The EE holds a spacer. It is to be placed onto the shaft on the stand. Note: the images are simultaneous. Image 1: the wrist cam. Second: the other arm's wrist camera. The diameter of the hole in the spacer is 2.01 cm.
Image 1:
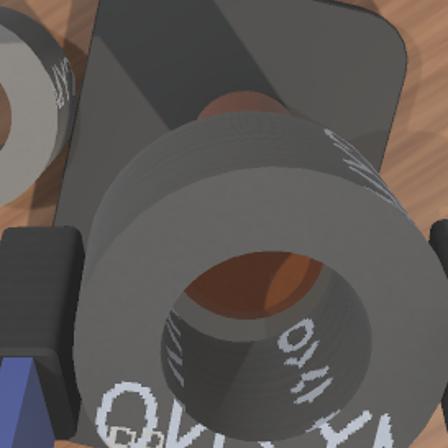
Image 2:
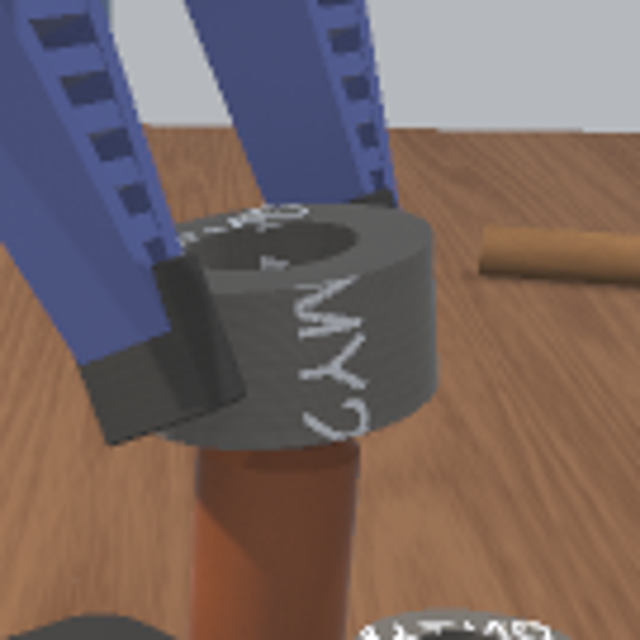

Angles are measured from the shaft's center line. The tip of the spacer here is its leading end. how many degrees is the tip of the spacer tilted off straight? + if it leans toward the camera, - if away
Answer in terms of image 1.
+5°
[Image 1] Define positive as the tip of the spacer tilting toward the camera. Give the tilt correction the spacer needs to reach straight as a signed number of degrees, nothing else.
-5
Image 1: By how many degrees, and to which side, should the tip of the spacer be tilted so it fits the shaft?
6° to the right
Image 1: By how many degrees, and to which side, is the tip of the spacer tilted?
6° to the left
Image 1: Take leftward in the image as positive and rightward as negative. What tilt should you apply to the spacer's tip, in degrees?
-6°
